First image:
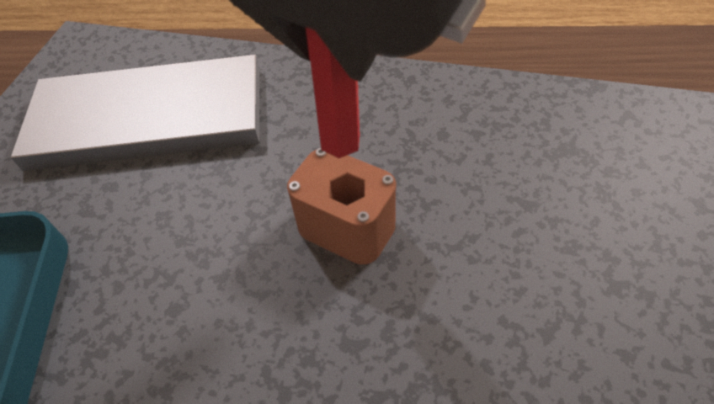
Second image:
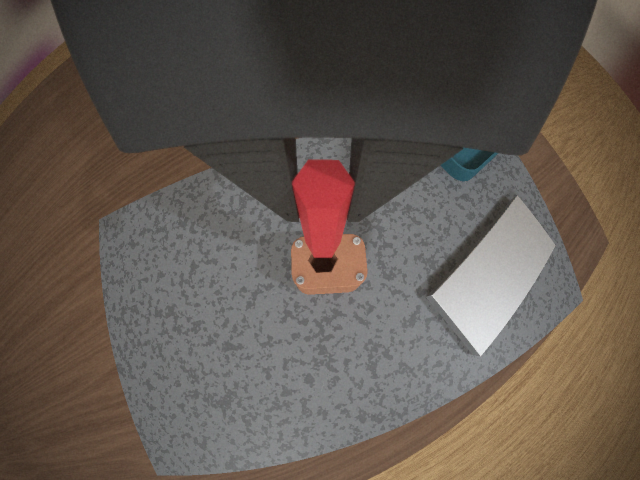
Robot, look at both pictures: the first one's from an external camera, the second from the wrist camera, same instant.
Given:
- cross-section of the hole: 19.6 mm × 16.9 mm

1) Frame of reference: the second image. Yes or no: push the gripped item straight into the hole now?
No. Tilt the gripped item's tail end 2° up in the image, pivoting on its tip. Roll it 4° counterclockwise, as seen from its tail end. Shift the gripped item 1 mm down in the image. Then slide it straight in.
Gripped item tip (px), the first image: (340, 142)
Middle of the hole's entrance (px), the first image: (346, 188)
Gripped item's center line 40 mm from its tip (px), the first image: (334, 68)
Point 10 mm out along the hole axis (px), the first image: (345, 176)
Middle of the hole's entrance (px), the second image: (322, 259)
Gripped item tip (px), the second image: (323, 242)
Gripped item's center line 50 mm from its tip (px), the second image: (323, 207)
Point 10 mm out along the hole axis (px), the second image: (323, 255)
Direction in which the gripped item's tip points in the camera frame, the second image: [0.01, 0.26, 0.96]
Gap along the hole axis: 34 mm
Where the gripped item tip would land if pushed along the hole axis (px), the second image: (322, 257)
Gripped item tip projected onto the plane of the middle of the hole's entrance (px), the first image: (346, 190)
